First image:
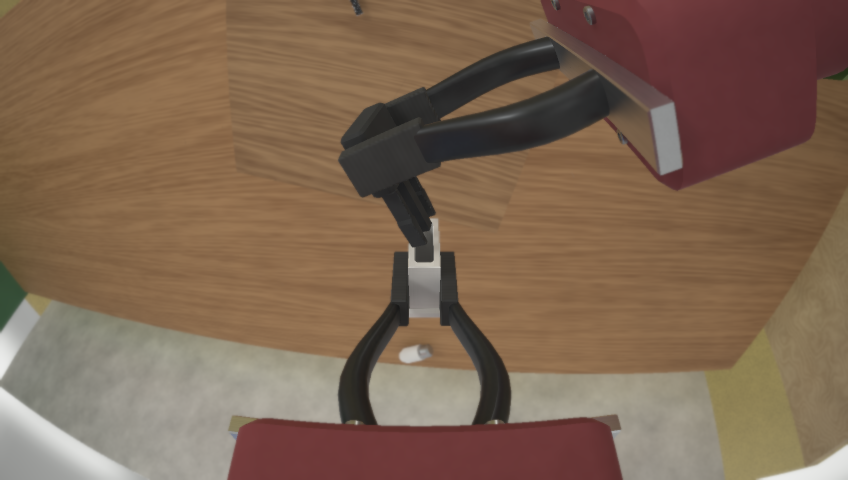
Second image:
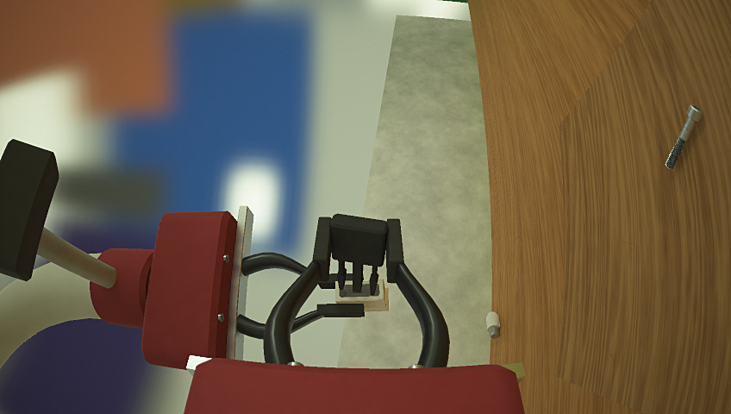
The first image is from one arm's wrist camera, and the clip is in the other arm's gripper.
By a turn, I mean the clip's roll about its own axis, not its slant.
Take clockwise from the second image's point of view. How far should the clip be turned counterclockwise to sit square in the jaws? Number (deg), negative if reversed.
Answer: 11

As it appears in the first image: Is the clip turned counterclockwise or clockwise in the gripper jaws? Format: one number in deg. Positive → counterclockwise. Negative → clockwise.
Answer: -11
